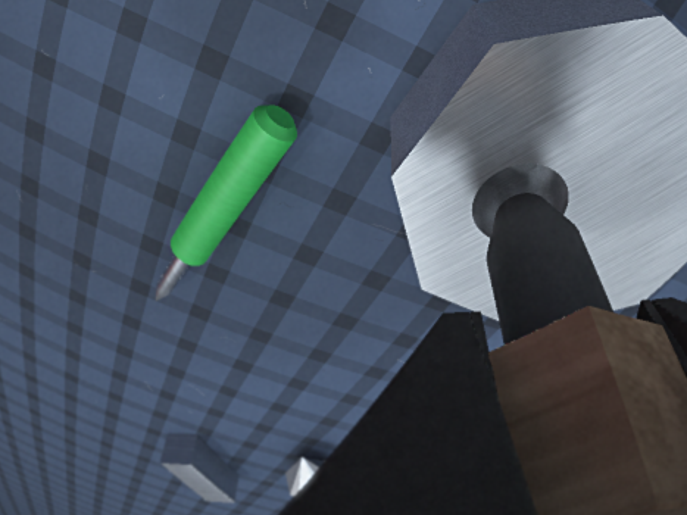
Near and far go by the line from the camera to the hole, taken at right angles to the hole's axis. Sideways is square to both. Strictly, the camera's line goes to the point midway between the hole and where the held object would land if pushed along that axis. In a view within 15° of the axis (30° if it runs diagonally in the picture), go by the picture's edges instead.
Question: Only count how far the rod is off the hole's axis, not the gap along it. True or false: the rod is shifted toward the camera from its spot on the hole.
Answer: False
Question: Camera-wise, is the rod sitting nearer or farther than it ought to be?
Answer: farther
